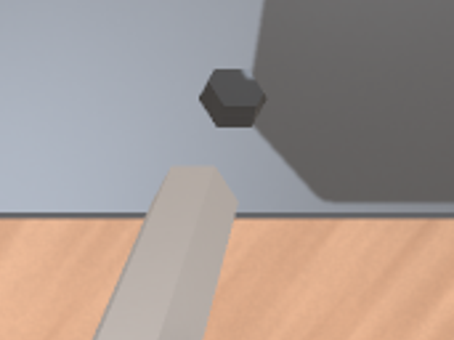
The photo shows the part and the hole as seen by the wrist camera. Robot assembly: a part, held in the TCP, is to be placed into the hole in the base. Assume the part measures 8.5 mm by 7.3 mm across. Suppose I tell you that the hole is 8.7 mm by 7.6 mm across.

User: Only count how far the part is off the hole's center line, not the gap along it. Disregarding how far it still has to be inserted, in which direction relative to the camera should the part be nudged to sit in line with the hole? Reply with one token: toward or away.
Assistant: away

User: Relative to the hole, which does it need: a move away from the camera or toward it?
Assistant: away
